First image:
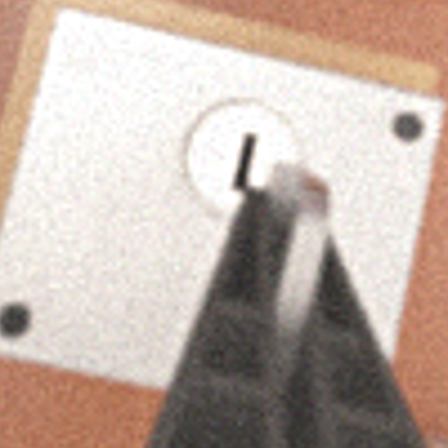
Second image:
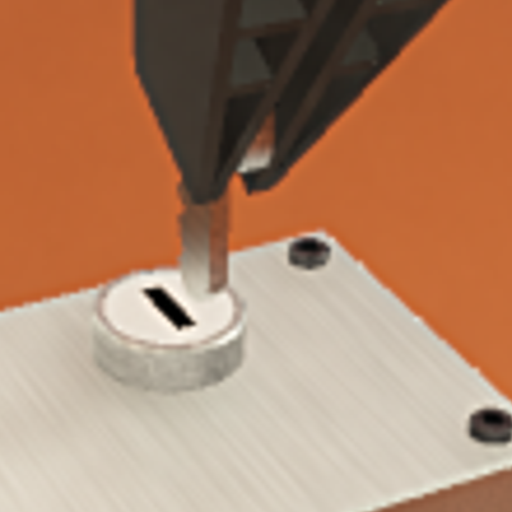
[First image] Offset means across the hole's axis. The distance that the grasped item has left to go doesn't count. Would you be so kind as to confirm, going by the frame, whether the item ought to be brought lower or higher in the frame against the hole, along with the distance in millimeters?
Higher, 6.9 mm
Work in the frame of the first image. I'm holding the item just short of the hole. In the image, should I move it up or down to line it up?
up
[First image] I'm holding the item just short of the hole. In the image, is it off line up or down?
down
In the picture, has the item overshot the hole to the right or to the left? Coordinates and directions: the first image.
It has overshot to the left.
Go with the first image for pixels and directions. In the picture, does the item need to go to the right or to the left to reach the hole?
It needs to go to the right.
